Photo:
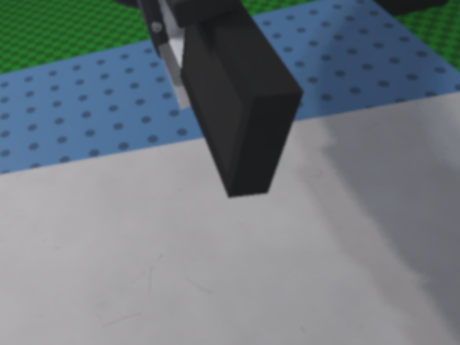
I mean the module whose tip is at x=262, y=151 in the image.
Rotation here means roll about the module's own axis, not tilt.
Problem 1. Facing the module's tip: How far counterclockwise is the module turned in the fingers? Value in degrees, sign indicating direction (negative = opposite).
-17
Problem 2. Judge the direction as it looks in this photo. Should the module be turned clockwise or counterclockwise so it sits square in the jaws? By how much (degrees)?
counterclockwise, 17 degrees
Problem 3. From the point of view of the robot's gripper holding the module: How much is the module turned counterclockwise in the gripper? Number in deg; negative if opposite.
17
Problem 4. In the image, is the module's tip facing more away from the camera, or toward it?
toward
